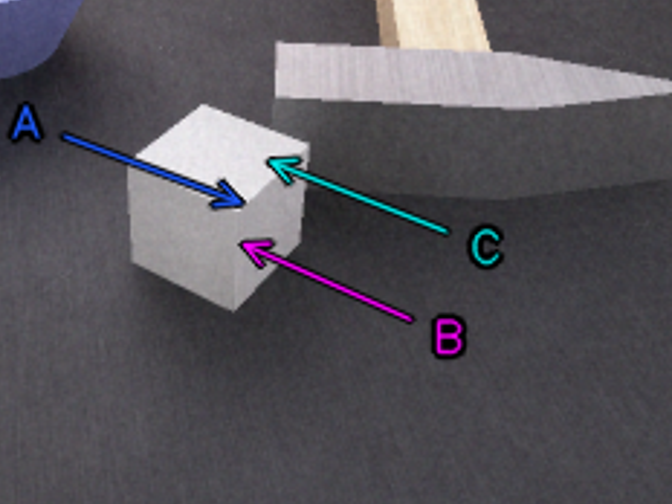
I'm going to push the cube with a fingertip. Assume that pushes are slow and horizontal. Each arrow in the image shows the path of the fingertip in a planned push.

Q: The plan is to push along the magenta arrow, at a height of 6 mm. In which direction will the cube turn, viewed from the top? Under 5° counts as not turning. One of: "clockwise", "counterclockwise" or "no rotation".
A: no rotation
